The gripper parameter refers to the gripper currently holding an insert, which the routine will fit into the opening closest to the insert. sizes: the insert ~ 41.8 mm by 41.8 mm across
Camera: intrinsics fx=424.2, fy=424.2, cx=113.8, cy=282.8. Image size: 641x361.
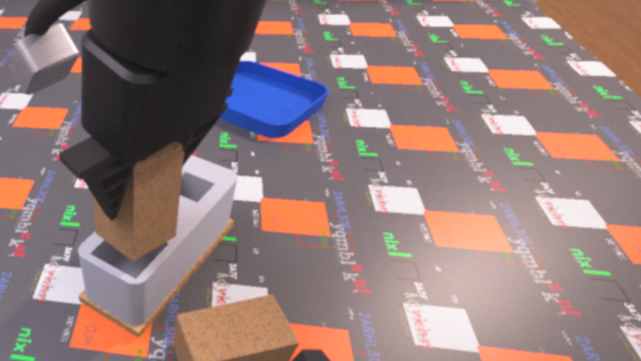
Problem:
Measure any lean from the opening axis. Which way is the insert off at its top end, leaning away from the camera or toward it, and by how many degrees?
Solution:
Away from the camera, 7°

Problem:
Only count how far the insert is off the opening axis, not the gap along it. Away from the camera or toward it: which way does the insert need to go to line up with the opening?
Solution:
toward

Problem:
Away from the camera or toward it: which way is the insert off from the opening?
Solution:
away

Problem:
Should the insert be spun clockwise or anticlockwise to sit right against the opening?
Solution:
anticlockwise

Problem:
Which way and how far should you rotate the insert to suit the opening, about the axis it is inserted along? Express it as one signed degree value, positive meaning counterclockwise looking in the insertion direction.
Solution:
+12°

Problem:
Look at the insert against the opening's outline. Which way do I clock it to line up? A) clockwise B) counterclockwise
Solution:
B

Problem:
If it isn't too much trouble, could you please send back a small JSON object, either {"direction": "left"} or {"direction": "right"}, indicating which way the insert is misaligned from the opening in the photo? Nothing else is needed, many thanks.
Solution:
{"direction": "right"}

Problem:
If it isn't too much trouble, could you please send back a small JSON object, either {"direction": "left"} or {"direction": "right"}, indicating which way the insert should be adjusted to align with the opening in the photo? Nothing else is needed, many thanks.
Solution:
{"direction": "left"}

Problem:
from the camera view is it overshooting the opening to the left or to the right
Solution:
to the right
